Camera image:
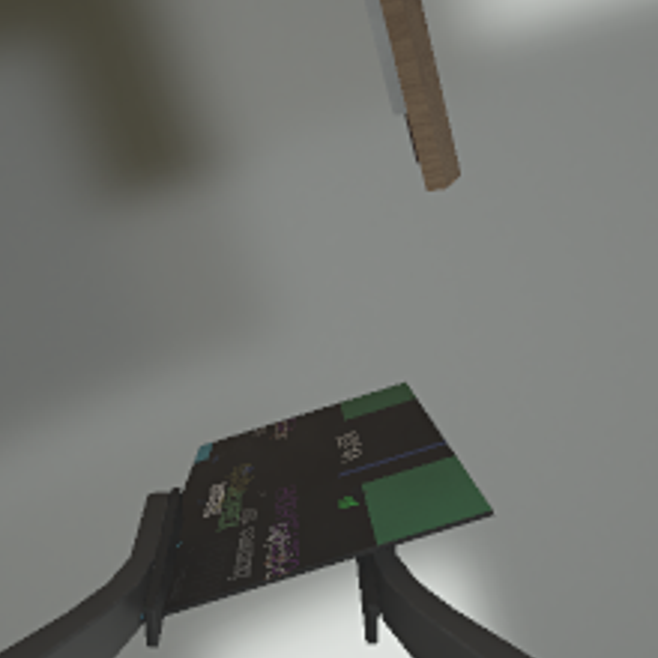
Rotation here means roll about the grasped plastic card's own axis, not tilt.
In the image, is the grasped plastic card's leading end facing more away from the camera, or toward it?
away
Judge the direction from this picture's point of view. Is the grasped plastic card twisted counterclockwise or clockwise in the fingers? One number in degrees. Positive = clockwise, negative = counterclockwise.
-17
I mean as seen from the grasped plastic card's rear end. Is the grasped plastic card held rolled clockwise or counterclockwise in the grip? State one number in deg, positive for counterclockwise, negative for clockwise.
17
